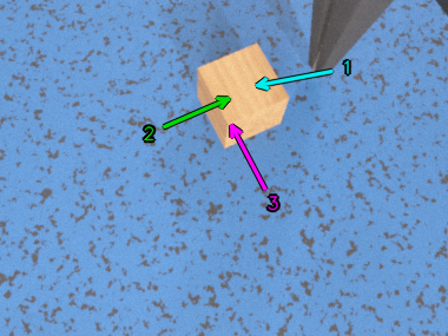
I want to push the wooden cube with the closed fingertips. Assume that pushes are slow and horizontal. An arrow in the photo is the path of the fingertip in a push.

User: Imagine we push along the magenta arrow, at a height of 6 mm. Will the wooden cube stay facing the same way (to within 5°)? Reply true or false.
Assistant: false
